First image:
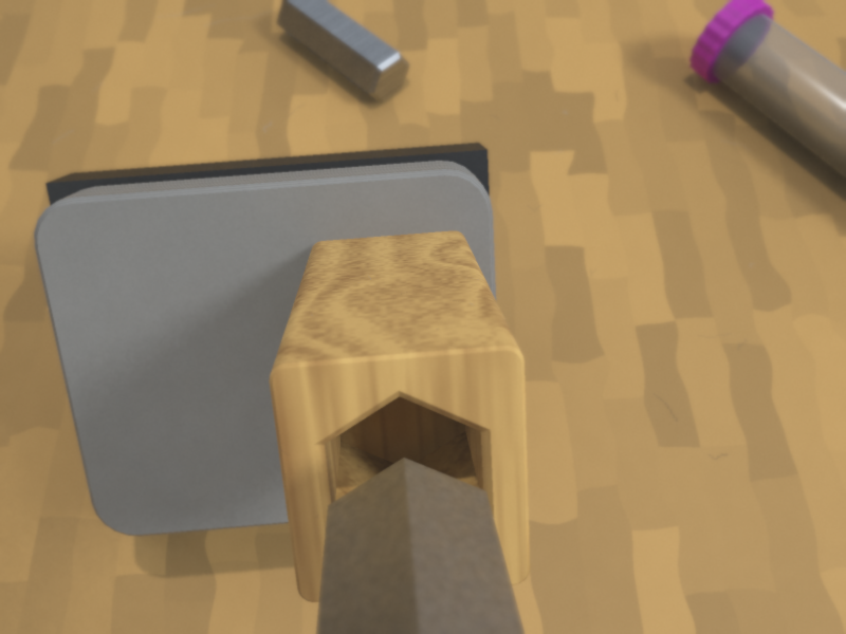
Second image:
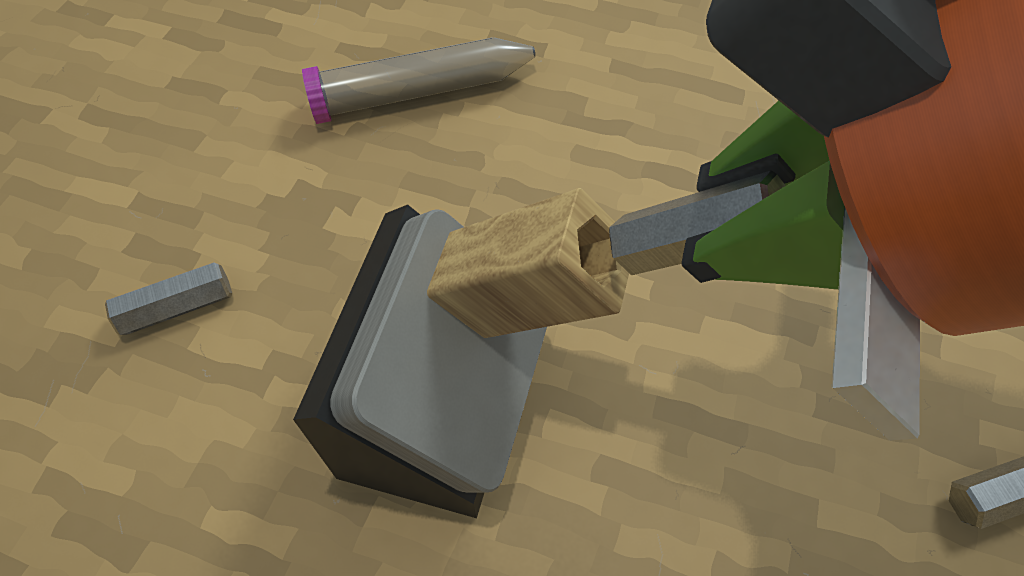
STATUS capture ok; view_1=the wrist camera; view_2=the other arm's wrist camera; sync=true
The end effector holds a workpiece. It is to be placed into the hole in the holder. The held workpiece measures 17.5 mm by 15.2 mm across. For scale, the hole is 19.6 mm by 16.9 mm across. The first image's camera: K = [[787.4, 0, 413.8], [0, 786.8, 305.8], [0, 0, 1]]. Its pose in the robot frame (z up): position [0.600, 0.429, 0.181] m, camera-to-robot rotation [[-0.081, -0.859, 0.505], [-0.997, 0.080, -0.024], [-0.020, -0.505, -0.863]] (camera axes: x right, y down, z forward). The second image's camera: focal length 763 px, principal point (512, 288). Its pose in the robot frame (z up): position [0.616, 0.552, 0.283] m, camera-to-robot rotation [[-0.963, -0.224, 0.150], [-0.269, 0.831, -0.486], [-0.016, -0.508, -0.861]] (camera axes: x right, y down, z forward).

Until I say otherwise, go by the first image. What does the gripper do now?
It's lined up and straight, so guide it straight in.
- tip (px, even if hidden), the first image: (409, 530)
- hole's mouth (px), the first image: (406, 482)
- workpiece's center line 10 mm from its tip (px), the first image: (415, 596)
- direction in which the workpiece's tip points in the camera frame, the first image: [-0.06, -0.30, 0.95]
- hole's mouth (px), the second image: (599, 250)
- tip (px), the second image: (624, 245)
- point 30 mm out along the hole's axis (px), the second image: (689, 227)
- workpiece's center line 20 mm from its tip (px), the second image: (685, 229)
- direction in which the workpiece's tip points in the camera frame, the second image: [-0.71, 0.18, 0.68]
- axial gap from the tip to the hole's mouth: 8 mm
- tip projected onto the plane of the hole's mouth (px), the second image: (600, 251)
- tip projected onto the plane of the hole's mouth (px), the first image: (406, 486)
